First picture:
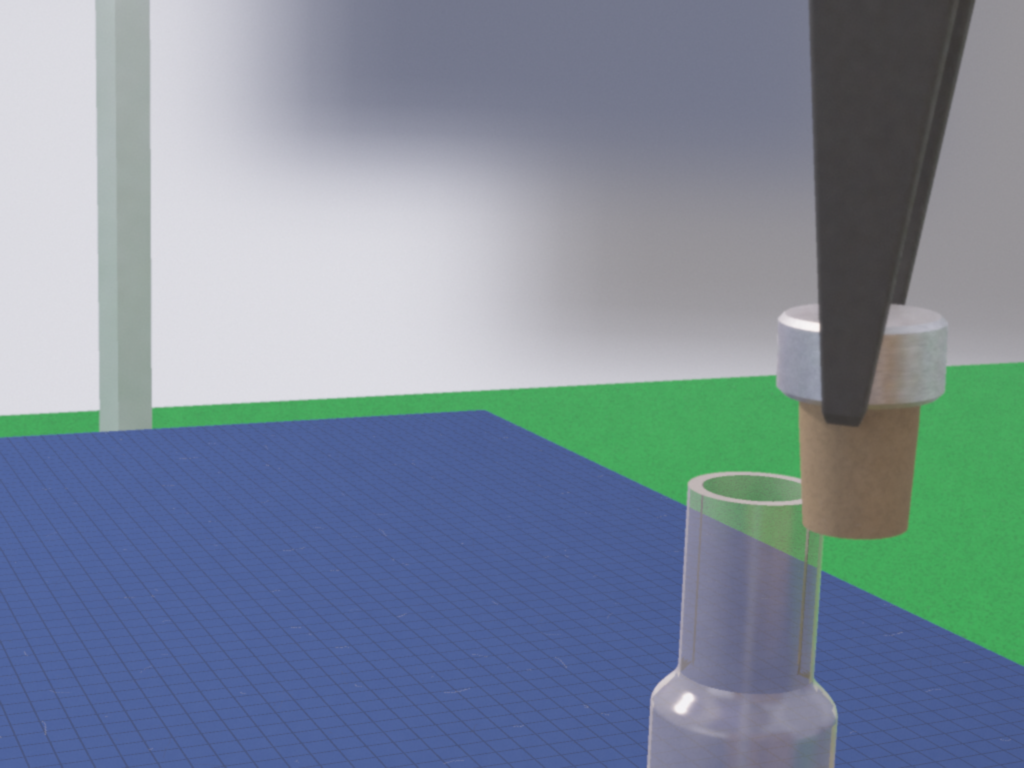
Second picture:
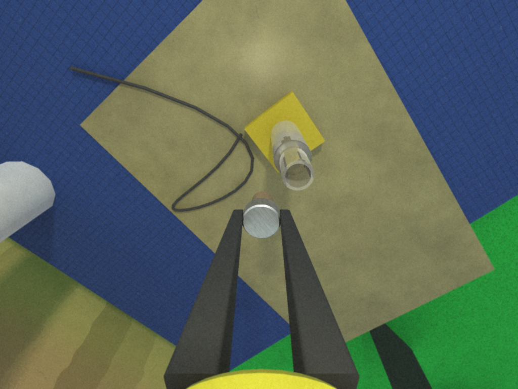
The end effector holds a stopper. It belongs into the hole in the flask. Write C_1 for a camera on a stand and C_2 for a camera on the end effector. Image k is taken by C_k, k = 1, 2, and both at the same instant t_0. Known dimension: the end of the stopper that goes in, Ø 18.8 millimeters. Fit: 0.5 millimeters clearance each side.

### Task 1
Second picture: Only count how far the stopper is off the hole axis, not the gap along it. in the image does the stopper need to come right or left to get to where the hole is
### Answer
right
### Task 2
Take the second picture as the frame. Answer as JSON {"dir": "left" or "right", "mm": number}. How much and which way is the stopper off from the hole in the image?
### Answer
{"dir": "left", "mm": 30}
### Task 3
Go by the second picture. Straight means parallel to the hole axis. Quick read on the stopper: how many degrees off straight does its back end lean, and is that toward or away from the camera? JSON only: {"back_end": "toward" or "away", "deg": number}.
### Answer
{"back_end": "toward", "deg": 2}
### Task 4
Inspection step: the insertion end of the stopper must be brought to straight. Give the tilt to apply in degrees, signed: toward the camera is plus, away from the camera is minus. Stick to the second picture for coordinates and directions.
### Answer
2°
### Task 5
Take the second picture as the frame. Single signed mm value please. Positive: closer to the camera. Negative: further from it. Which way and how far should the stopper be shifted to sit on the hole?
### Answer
16
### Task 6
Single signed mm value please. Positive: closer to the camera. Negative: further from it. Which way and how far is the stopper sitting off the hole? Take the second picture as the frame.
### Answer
-16
